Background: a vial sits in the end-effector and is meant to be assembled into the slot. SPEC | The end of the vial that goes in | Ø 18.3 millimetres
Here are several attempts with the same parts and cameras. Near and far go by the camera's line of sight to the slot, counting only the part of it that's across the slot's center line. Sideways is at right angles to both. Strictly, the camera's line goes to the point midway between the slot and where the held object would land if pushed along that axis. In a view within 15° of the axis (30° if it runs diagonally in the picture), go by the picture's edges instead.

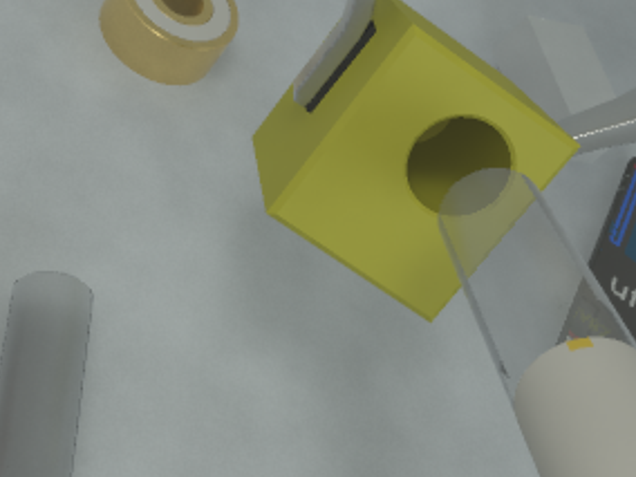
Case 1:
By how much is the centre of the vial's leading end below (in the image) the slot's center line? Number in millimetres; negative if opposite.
0.6
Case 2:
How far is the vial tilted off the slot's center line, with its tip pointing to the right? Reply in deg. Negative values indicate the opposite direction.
1
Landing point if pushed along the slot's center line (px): (460, 171)

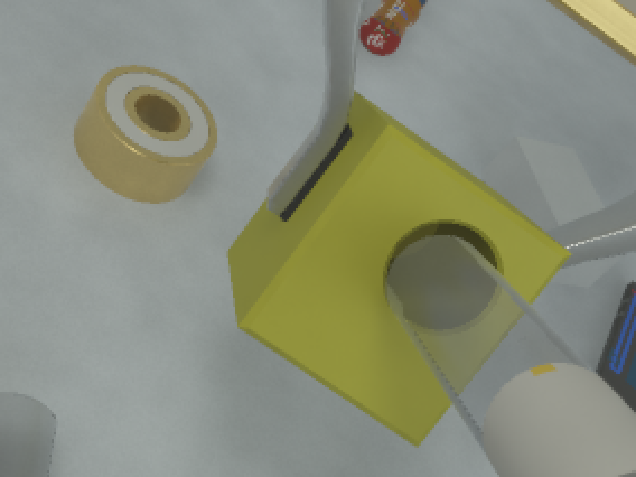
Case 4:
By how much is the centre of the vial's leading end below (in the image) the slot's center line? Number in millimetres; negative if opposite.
-0.2
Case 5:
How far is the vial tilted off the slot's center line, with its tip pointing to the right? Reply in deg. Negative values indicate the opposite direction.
-4
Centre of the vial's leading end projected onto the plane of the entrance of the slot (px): (431, 277)

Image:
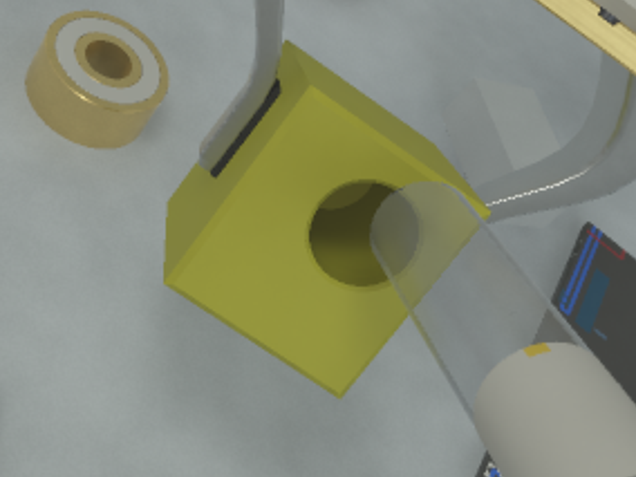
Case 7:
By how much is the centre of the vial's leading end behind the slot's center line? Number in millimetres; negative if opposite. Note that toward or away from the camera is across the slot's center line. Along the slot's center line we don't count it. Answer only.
-0.2
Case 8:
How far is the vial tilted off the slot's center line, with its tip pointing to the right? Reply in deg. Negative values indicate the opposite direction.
-2
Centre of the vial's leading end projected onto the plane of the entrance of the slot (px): (410, 211)

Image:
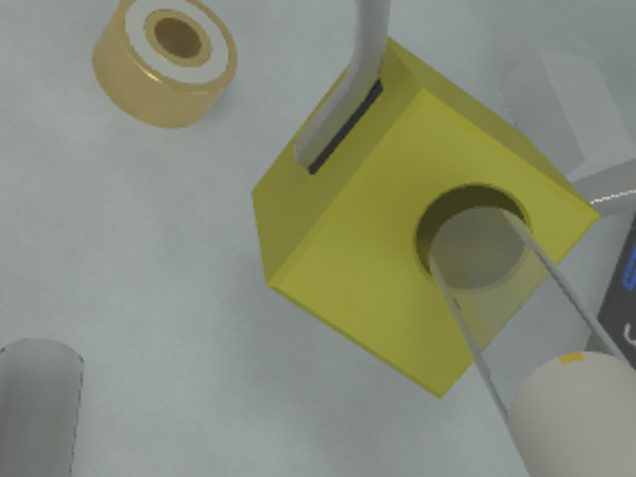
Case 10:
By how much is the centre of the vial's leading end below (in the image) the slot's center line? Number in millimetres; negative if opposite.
0.2
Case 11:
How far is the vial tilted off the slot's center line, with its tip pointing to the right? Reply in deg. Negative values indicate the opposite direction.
0
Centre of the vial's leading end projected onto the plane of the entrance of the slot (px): (472, 240)

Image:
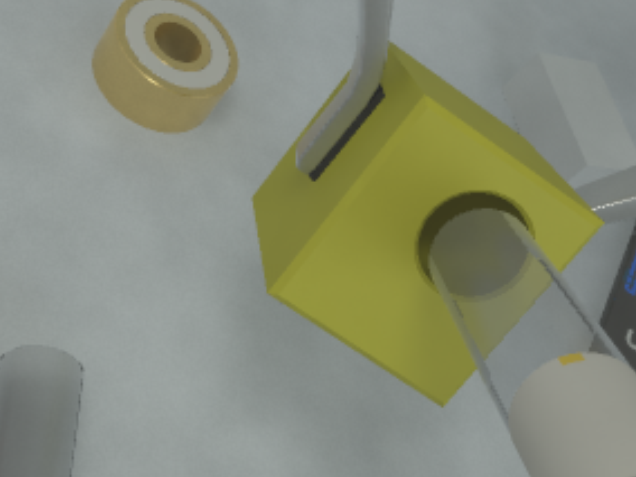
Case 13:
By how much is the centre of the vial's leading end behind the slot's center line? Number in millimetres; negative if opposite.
0.0
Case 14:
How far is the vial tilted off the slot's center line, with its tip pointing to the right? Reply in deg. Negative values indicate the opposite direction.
0
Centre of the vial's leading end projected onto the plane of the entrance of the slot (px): (474, 247)

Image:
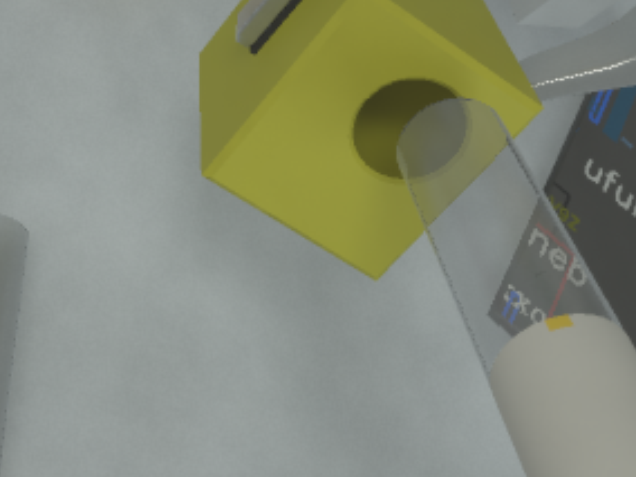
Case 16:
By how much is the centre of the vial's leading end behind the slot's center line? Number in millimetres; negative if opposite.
-1.9
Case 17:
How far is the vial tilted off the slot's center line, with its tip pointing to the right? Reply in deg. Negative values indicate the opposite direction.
-3
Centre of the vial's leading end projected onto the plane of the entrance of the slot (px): (437, 112)

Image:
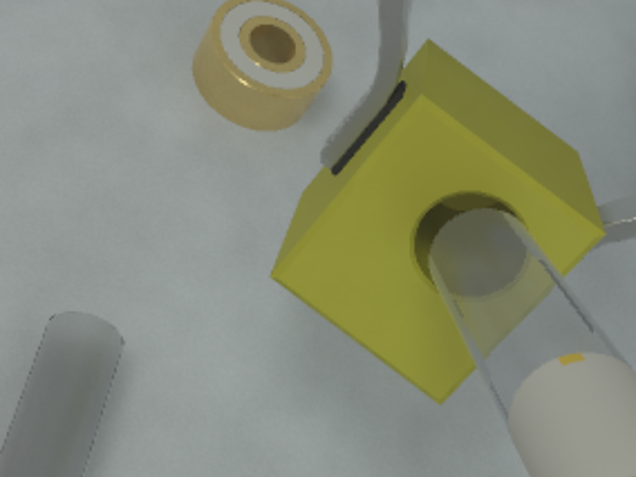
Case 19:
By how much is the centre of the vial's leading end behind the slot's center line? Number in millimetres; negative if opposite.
-1.2
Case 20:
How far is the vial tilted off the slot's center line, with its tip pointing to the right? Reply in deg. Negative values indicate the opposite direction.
-12
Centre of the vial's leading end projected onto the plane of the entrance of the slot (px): (479, 241)
